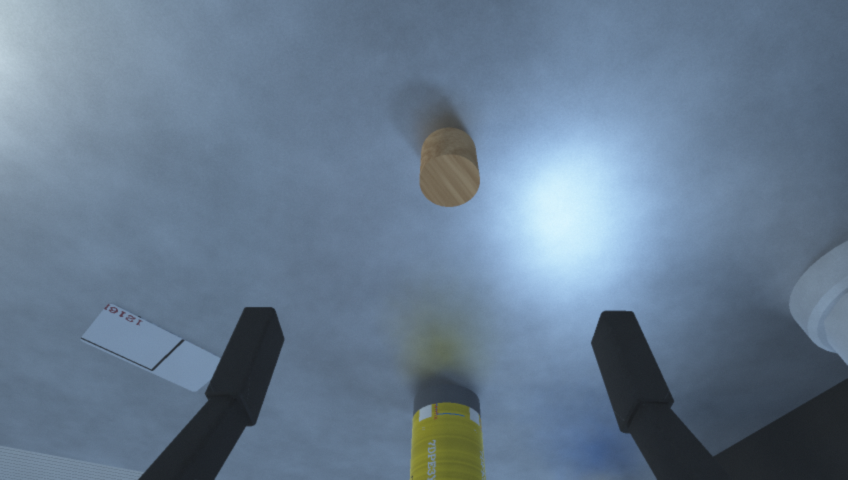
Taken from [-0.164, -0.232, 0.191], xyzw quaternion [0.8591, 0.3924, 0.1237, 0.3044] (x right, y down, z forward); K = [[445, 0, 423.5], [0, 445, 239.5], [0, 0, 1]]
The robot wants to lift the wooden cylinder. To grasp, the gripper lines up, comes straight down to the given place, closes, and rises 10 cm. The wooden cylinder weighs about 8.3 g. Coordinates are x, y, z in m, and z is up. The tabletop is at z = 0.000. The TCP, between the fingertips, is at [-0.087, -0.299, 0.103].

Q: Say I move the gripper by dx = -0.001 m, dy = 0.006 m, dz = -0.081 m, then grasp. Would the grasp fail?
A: No.
